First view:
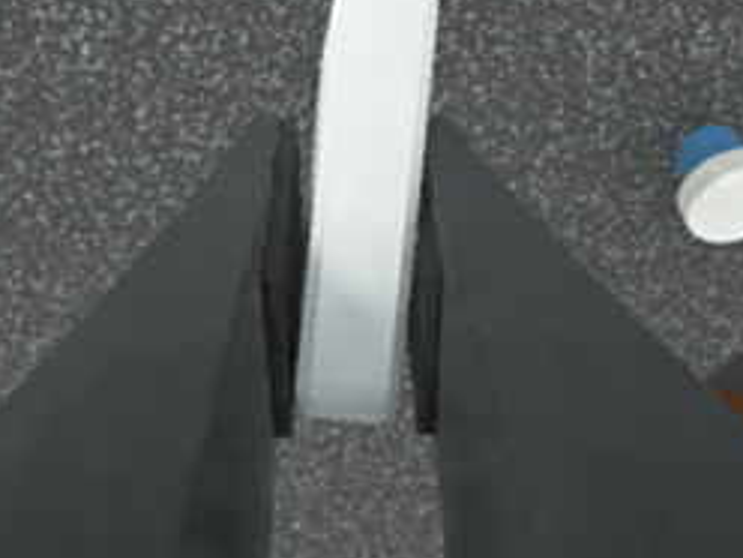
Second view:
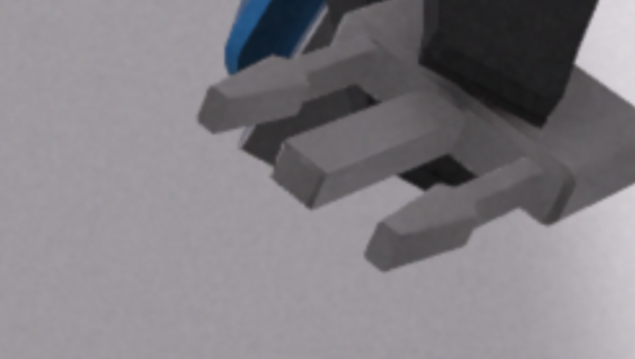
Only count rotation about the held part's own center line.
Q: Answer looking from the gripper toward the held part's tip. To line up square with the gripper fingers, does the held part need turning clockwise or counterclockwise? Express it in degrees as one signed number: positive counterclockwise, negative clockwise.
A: 7

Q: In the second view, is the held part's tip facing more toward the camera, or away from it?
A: Toward
